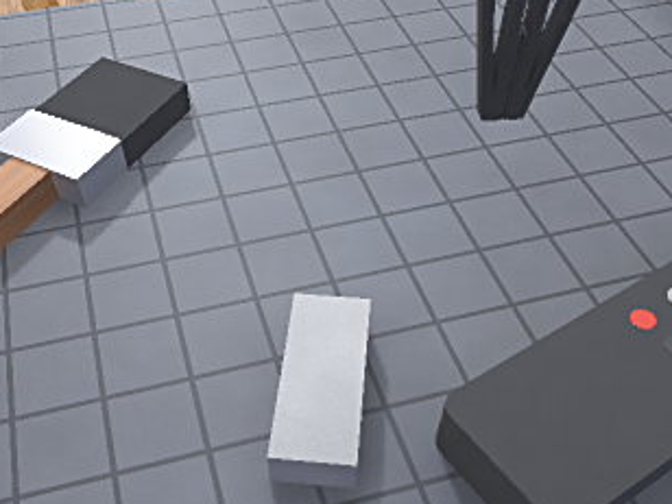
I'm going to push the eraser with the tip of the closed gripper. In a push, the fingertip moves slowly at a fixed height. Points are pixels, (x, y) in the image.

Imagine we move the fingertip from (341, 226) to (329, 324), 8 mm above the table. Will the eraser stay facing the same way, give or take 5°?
Yes.
